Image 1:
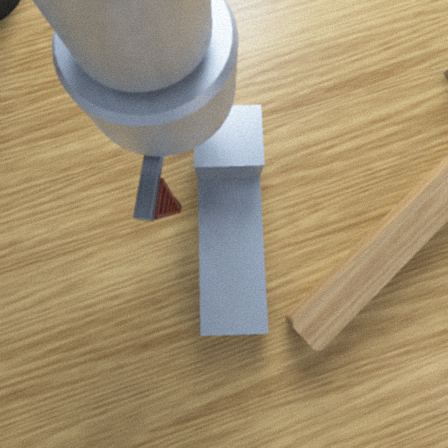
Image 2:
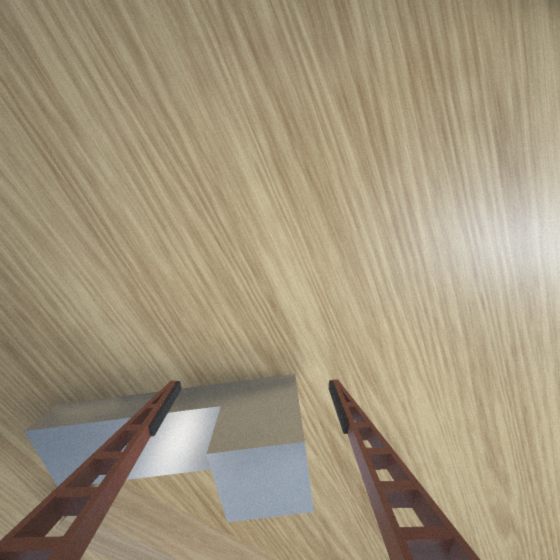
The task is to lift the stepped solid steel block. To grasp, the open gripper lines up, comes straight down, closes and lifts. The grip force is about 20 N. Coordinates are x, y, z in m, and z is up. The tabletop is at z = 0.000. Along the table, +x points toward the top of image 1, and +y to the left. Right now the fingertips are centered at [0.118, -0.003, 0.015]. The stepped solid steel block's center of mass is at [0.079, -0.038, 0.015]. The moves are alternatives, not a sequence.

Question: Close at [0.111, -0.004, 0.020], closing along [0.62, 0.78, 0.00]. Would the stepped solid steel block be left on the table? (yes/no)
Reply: yes

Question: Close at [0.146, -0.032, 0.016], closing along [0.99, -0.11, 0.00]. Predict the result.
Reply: A finger hits the stepped solid steel block on the way in.

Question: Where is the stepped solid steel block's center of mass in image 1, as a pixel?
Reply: [229, 203]
